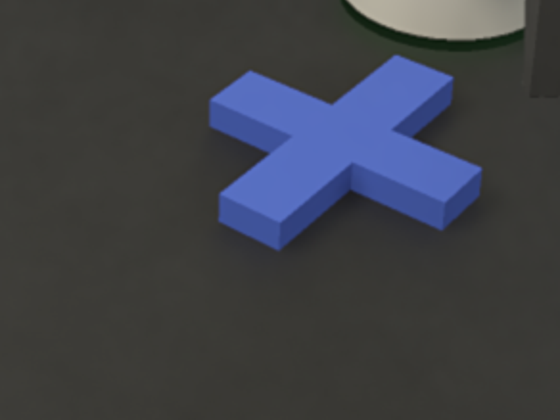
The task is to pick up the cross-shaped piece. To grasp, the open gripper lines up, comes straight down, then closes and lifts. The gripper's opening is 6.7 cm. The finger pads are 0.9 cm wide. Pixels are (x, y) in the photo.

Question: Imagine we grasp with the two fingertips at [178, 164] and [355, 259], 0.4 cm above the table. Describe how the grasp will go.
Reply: It's held firmly, and lifts cleanly.
